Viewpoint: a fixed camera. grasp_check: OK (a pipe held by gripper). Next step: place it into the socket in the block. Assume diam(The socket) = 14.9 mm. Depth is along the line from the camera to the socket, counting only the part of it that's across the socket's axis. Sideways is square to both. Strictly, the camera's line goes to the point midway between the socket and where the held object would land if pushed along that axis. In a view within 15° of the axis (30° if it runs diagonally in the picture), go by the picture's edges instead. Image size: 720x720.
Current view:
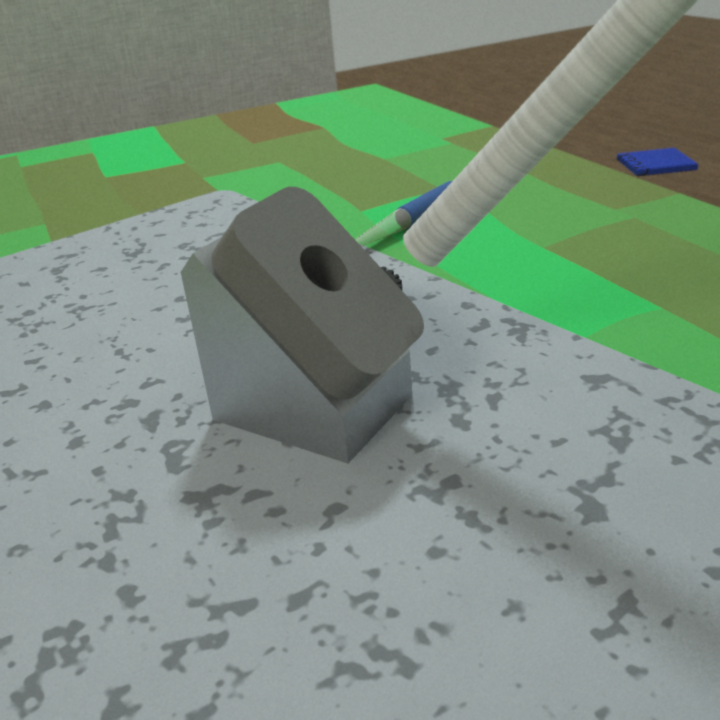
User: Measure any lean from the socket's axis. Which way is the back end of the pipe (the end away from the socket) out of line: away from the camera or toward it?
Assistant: Away from the camera
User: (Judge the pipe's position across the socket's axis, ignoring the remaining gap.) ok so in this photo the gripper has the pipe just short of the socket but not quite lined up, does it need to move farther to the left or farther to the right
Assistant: farther to the left
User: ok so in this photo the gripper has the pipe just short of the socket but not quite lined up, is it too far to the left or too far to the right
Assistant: too far to the right
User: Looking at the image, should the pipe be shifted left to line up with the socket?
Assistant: Yes
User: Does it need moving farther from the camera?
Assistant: No.
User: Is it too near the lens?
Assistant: No
